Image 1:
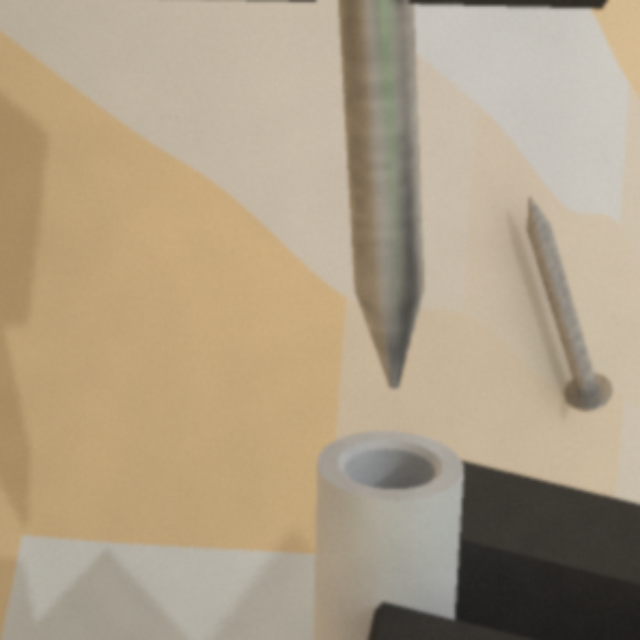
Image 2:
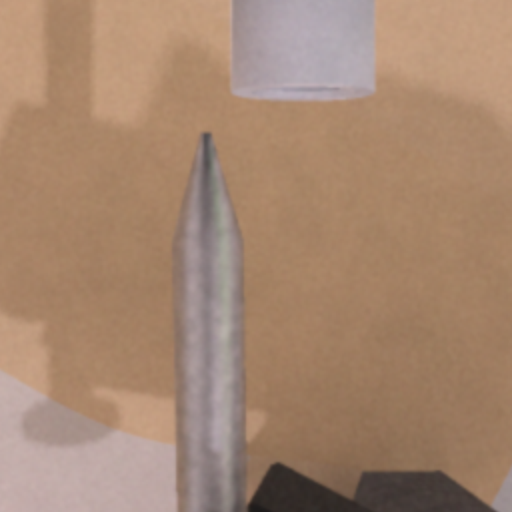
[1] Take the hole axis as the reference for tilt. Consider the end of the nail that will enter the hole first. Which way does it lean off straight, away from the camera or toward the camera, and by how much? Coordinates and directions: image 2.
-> Toward the camera, 5°
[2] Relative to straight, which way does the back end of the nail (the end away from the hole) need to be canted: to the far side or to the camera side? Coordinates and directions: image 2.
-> Camera side
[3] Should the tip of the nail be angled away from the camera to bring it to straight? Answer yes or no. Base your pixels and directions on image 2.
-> yes
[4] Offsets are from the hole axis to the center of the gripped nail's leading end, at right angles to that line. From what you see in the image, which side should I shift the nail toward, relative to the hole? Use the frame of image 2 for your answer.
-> The right
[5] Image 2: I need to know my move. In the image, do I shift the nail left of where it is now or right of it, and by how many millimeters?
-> Right of it, 7.5 mm
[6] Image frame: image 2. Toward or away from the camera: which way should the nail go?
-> Toward the camera
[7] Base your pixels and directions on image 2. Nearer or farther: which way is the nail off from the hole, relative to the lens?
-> Farther
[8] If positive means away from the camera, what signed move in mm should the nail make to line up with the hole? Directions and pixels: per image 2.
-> -0.7 mm
